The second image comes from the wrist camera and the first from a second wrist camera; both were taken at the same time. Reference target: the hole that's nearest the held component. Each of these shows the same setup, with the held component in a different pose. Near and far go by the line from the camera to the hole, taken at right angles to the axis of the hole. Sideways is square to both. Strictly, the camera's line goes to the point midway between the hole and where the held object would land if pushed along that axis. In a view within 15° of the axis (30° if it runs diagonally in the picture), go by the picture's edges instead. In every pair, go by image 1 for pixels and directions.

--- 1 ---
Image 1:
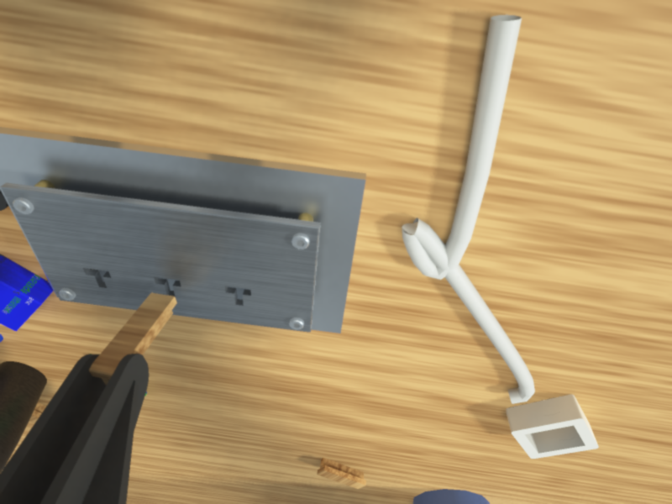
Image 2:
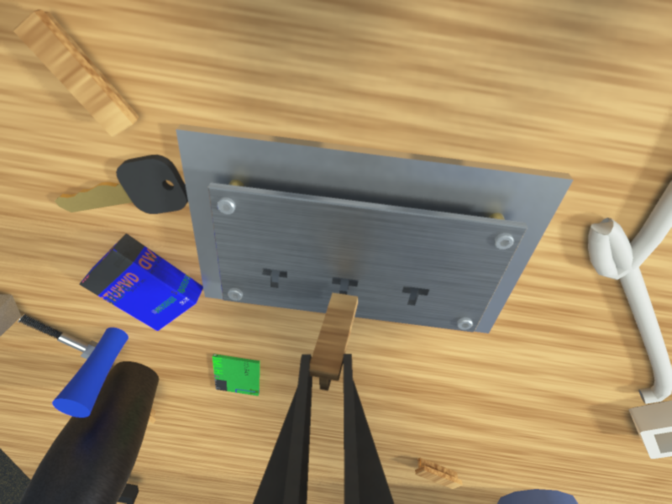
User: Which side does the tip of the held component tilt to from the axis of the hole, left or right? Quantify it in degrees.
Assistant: 7° right
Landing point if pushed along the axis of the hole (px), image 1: [172, 292]
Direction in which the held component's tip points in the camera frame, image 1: [0.21, -0.60, 0.77]

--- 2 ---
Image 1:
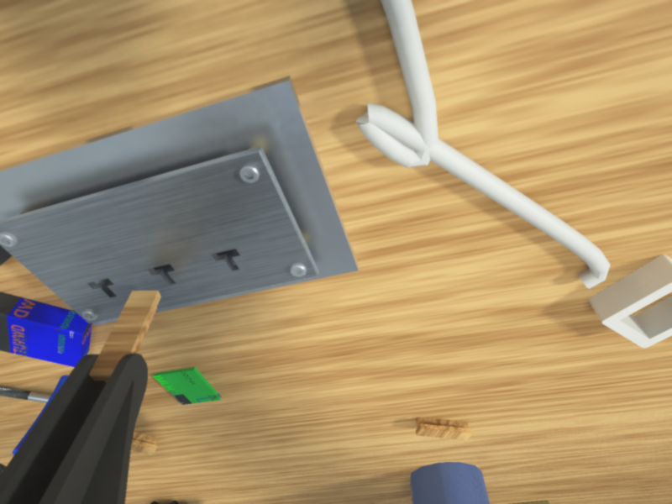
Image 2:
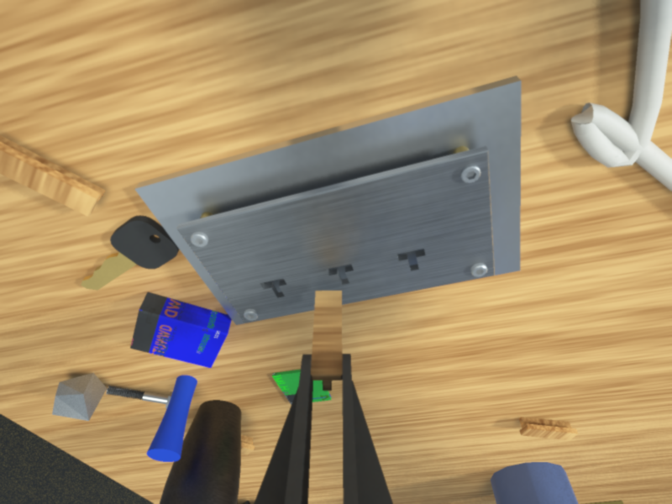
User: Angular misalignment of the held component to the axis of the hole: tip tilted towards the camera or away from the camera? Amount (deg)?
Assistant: 0°
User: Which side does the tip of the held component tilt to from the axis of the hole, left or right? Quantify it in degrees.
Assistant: 0°
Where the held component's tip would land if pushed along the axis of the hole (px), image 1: [156, 284]
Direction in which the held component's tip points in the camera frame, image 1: [0.01, -0.67, 0.74]
